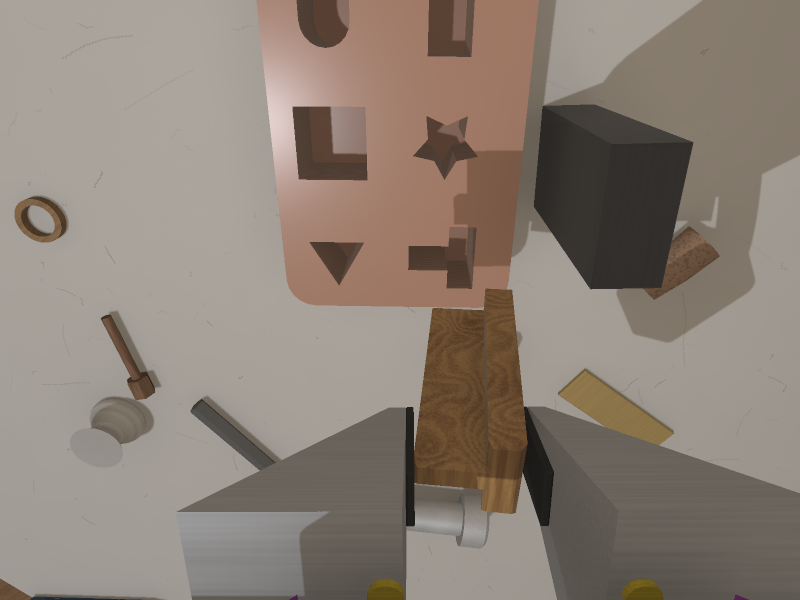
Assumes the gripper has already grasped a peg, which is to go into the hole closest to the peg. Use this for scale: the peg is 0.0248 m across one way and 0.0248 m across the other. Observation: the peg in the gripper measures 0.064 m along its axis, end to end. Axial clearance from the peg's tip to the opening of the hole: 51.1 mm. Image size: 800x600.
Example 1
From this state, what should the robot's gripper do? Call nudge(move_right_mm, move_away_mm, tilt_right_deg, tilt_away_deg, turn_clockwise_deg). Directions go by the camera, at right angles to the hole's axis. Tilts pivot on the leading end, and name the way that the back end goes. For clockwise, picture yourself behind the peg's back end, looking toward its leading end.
nudge(-7.3, -1.4, 7, -6, 1)
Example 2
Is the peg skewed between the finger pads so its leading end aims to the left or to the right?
right
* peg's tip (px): (470, 317)
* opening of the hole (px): (441, 258)
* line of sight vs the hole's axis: 22°
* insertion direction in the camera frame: [0.02, -0.46, 0.89]
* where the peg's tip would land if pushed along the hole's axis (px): (459, 259)
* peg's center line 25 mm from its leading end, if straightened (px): (478, 359)
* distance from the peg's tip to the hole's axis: 7.4 mm
